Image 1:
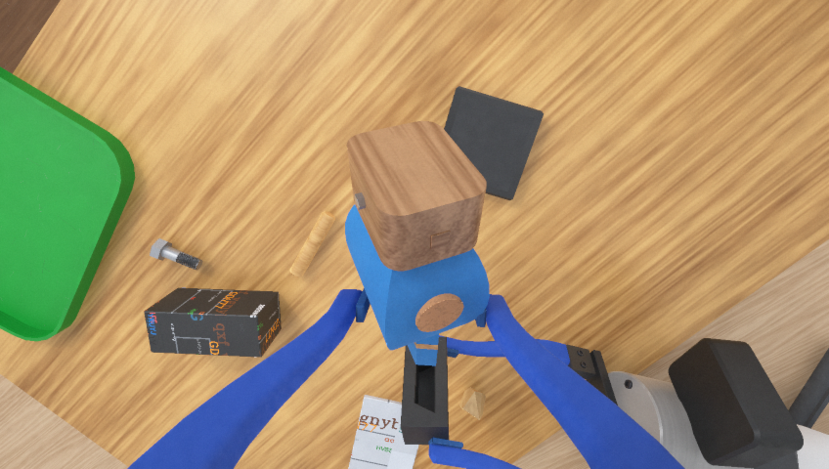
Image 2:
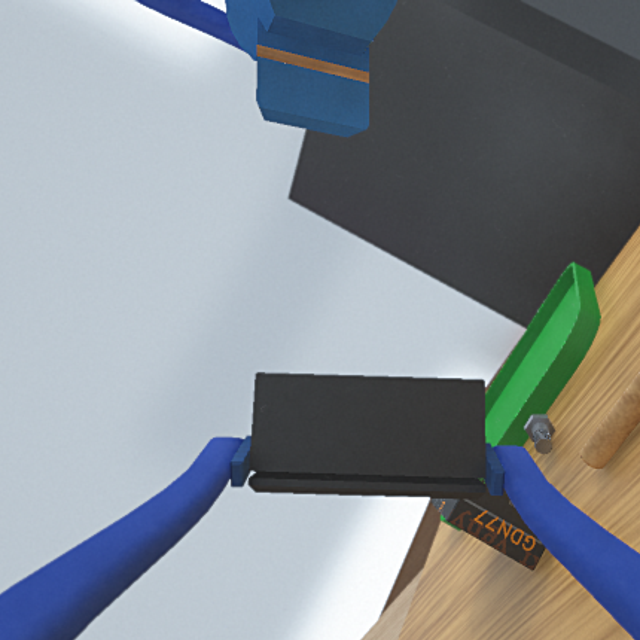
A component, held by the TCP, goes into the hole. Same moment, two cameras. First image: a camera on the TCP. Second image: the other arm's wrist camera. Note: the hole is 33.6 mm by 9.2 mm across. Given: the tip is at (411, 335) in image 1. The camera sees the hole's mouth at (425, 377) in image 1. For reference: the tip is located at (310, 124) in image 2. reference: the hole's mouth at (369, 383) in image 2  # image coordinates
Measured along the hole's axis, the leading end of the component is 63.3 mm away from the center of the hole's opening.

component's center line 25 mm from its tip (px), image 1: (412, 294)
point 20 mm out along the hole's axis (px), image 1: (422, 356)
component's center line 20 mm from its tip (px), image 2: (311, 46)
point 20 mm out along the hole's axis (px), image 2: (372, 296)
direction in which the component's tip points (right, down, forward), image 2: [0.00, 0.99, -0.12]
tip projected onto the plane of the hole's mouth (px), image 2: (297, 382)
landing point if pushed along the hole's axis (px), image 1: (422, 410)
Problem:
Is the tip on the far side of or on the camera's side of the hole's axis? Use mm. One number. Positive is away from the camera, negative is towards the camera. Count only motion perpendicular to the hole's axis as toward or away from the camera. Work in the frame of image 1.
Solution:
-16
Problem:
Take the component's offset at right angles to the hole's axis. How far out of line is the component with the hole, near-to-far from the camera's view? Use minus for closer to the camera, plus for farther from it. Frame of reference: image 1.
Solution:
-16 mm
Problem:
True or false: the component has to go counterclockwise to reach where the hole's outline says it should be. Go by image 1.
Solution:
False.
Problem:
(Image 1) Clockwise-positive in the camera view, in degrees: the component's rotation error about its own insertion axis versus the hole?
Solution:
-24°
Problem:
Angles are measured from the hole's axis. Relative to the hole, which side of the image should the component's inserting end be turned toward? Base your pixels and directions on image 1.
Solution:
Right
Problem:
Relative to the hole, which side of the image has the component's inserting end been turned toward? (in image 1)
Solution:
Left
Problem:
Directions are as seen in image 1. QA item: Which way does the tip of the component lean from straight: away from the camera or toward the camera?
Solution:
The tip leans 3° away from the camera.
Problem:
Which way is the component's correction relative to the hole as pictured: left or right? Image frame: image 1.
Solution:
Right
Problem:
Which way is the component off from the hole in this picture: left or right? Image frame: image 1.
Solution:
left
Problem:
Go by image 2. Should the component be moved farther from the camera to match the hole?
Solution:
No
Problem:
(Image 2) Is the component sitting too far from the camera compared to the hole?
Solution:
Yes
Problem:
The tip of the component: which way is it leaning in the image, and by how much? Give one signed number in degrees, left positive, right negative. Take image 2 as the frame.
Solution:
-2°
